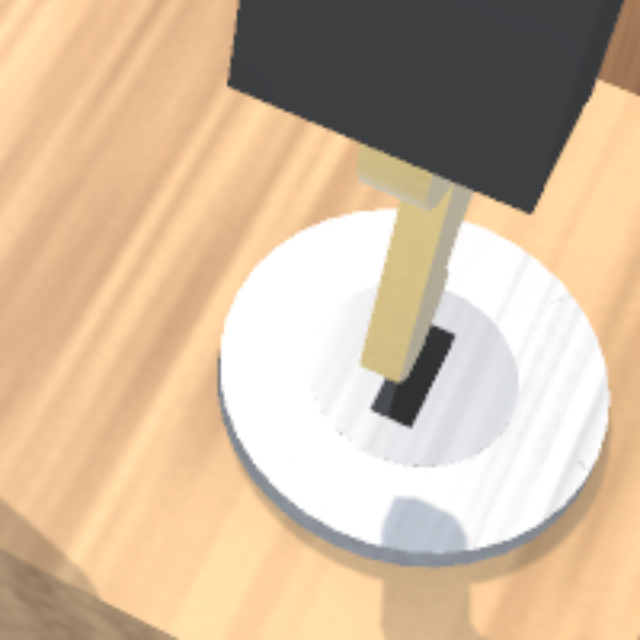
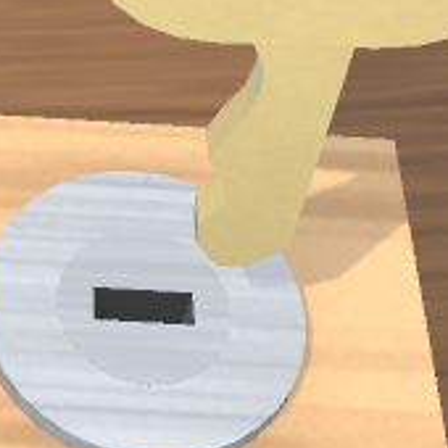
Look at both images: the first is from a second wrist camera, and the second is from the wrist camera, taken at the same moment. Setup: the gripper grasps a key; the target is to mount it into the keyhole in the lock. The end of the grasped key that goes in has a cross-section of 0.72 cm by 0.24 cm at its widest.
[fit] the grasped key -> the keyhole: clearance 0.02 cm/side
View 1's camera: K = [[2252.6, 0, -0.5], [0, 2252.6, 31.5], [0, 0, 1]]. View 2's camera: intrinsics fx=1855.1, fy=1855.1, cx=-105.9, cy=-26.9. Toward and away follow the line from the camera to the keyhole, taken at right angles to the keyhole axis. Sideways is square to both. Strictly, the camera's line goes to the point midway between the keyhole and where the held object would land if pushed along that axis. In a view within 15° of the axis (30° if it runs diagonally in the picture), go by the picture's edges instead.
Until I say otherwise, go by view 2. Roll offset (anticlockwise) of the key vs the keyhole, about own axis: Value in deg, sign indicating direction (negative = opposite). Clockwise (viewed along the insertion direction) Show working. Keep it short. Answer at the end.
Across its tip, its midline runs from (214, 251) to (245, 252)
Matched to the keyhole, that would run from (214, 251) to (245, 252)
So it's rolled about 0°
=> 0
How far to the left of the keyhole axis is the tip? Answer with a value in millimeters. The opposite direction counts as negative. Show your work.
Tip at (230, 252), keyhole at (143, 306)
Gap along the axis ≈ 9.1 mm
Pushed straight in, it lands at (206, 316)
Its miss has a component of 62.6 px to the right
Scale that way ≈ 13.55 px/mm
Offset = 62.6 / 13.55 = 4.6 mm
=> -4.6
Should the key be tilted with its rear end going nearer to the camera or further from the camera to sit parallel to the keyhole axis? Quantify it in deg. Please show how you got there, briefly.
If it were straight, the key would be seen about 34° from end-on
It's seen about 33° from end-on
Its rear end leans 34 - 33 = 1° nearer to the camera, so its tip points further from the camera
=> further, 1 degree
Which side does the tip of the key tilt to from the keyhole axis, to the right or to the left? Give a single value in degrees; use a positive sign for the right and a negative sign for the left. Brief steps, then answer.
Tip at (230, 252)
20 mm back along its center line: (277, 85)
If it were straight, that would be at (292, 84)
The difference has a component of 14.0 px to the left
At about 16.17 px/mm, that's 14.0 / 16.17 = 0.9 mm
Its rear end leans asin(0.9 / 20) = 3° that way, so its tip points to the right
=> +3
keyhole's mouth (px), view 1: (413, 372)
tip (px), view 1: (395, 354)
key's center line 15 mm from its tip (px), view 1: (435, 207)
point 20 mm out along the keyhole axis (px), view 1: (463, 200)
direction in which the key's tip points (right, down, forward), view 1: [-0.01, 0.64, 0.77]
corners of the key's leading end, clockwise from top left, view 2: (213, 237), (243, 238), (246, 267), (216, 266)
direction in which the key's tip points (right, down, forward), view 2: [-0.01, 0.64, 0.77]
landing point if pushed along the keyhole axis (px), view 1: (375, 426)
